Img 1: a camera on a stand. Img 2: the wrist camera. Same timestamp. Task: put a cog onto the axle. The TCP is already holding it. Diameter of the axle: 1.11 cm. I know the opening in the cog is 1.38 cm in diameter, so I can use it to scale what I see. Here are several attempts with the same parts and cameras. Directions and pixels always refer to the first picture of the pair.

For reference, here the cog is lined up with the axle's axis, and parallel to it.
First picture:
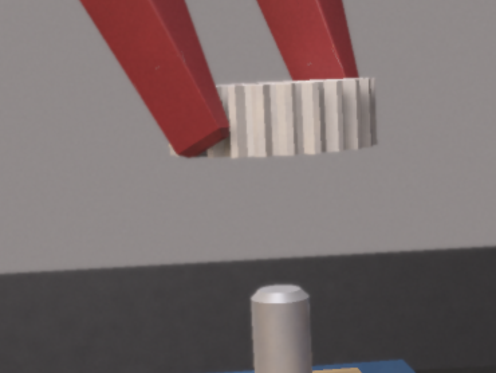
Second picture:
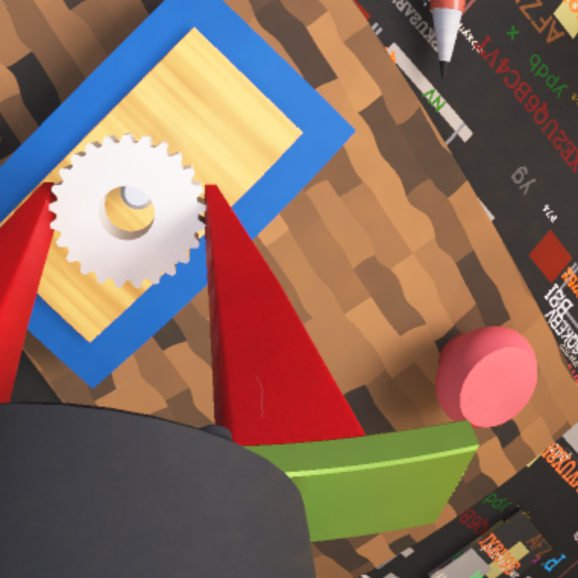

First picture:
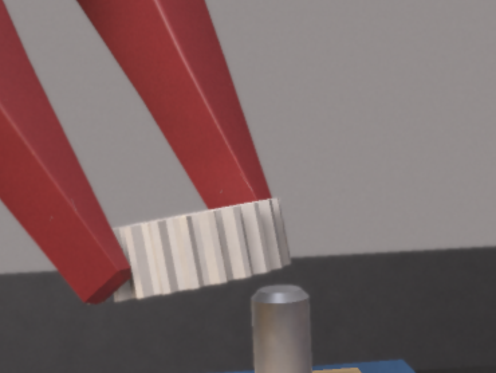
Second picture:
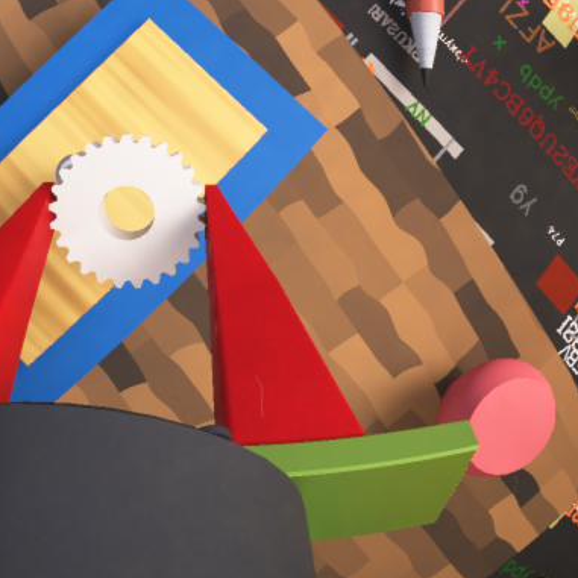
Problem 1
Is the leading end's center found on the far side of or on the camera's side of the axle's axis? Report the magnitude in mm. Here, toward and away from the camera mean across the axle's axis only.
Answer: camera's side, 6.3 mm
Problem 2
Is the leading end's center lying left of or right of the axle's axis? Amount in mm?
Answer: left, 17.0 mm
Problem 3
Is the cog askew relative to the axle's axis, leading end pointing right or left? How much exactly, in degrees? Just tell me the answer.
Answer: right, 8 deg
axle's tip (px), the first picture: (279, 289)

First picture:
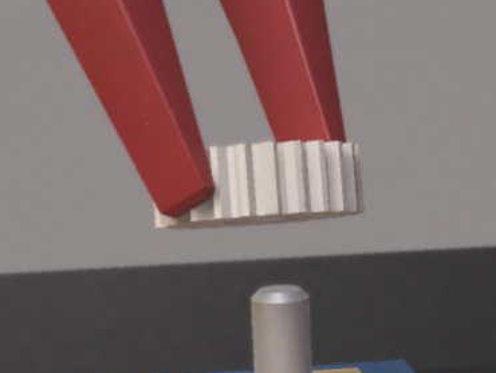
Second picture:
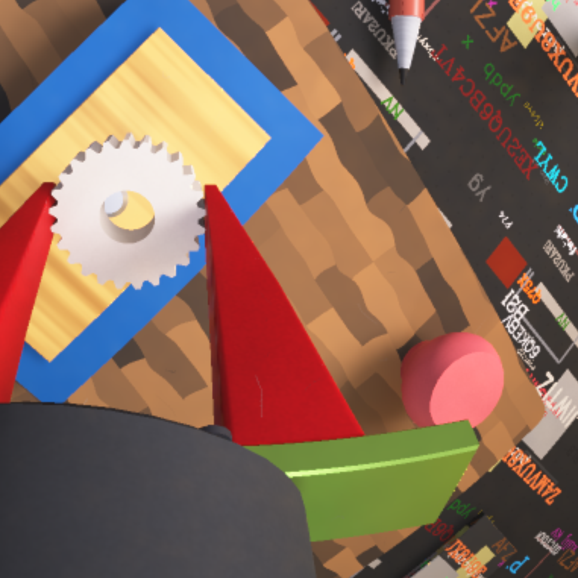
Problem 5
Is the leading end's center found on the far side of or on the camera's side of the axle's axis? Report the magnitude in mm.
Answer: camera's side, 4.1 mm
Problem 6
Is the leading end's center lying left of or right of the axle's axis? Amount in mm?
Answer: left, 3.2 mm
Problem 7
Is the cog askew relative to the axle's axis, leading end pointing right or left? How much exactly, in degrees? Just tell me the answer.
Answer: right, 2 deg
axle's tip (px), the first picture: (279, 289)

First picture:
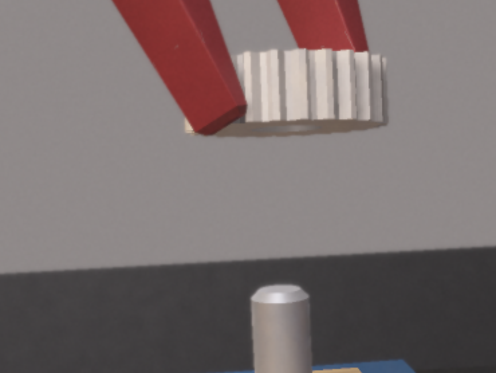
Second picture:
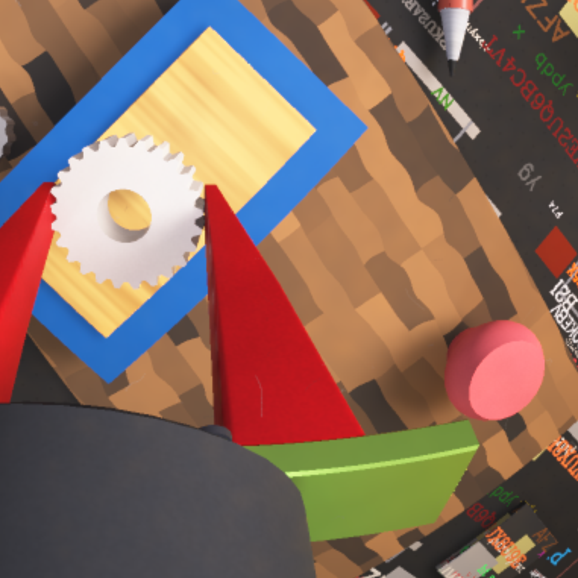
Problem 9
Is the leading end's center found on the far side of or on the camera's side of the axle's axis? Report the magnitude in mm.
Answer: far side, 4.5 mm
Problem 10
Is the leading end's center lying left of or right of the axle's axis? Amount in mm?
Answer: right, 2.7 mm
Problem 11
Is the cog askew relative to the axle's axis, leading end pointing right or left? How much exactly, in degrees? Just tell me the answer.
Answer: 0 deg
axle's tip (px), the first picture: (279, 289)

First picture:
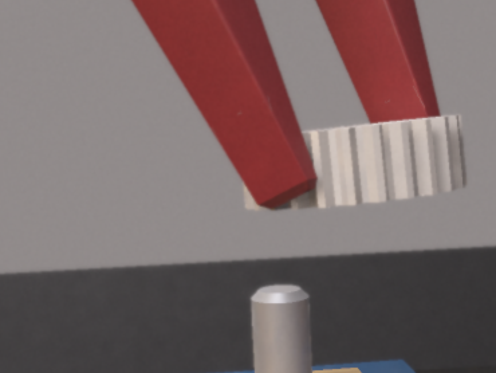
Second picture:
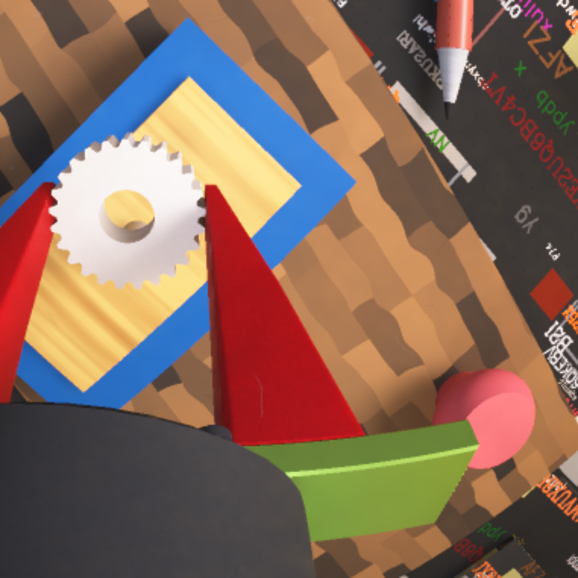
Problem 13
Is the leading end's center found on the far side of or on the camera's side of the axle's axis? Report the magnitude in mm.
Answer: camera's side, 13.2 mm
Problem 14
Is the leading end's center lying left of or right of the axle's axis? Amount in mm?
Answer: right, 14.5 mm
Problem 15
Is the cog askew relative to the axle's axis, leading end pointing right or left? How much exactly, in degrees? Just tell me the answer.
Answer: right, 4 deg
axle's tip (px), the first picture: (279, 289)
